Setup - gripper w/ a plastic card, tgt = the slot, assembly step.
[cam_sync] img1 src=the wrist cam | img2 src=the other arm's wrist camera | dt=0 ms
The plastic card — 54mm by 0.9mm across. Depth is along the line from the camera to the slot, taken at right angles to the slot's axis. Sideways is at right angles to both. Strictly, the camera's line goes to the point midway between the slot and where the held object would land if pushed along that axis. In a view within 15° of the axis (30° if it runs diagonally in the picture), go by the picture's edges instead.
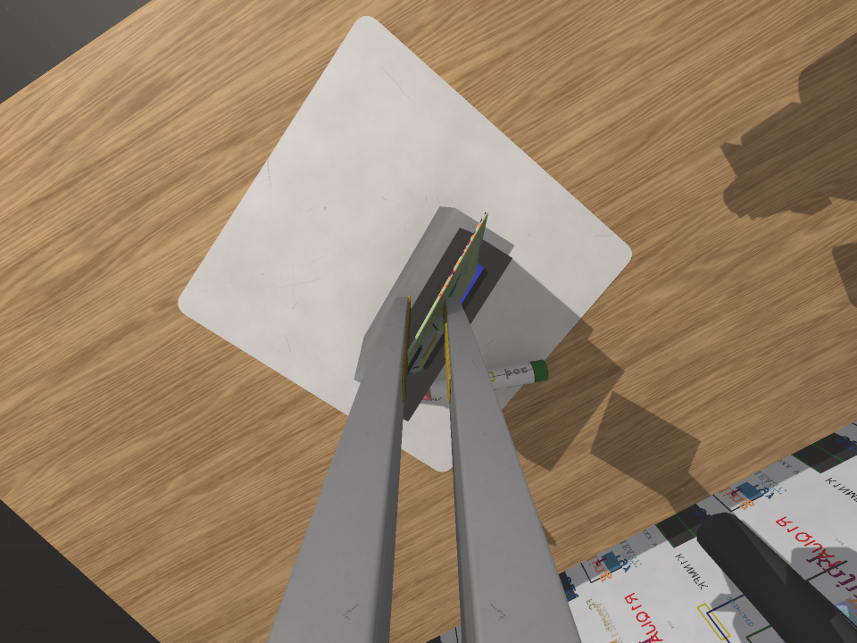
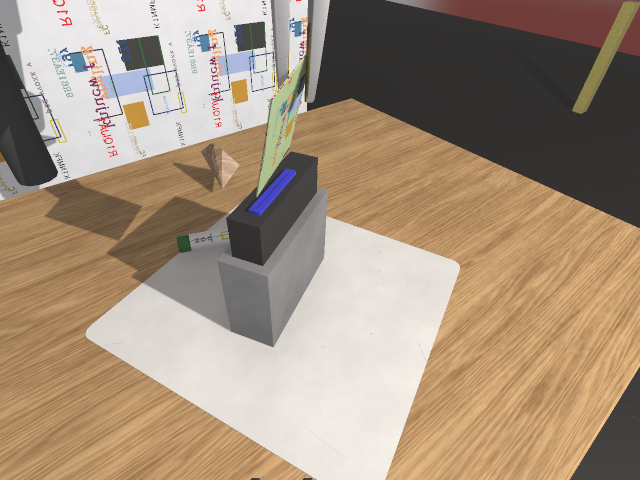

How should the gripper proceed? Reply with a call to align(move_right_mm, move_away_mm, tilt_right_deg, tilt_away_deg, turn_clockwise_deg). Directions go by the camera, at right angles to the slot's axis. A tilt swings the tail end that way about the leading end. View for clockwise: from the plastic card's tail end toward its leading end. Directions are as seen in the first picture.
align(-0.1, 0.9, -1, 22, 2)

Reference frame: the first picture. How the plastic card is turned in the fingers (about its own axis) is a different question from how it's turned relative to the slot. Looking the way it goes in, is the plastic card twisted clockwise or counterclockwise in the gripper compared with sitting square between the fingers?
It's twisted clockwise in the gripper.

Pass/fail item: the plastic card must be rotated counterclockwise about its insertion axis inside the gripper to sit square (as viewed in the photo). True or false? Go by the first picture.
True
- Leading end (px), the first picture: (447, 321)
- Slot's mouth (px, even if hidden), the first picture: (444, 314)
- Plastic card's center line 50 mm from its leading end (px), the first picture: (444, 309)
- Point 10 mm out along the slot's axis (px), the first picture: (447, 319)
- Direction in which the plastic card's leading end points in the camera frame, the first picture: [0.07, 0.08, 0.99]
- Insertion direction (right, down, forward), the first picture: [-0.08, -0.28, 0.96]
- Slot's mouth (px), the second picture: (273, 188)
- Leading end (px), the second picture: (273, 171)
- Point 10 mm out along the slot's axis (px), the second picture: (273, 177)
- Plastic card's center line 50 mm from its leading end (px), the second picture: (283, 120)
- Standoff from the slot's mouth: 15 mm
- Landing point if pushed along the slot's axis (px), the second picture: (274, 189)
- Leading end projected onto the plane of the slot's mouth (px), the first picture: (444, 313)
